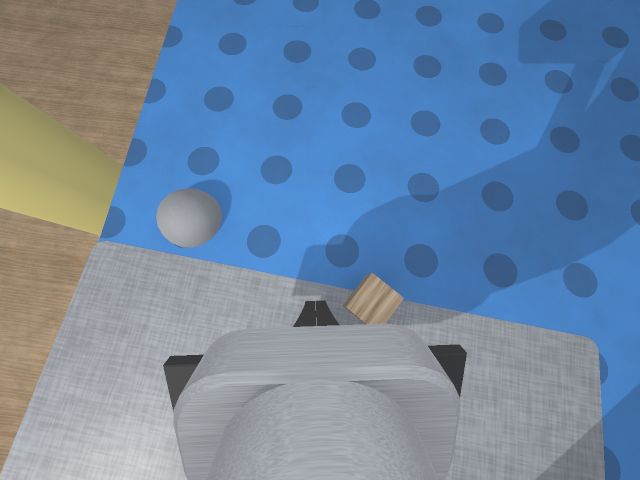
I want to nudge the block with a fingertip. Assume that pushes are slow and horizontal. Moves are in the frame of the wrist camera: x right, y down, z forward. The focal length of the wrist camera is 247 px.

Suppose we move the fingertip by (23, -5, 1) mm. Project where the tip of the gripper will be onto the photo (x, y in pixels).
(353, 301)

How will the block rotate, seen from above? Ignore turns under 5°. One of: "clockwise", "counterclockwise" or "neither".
neither

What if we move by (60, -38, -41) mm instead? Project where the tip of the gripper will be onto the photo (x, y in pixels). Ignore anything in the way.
(451, 250)

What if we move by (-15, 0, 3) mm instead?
(291, 309)

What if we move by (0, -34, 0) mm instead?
(315, 253)
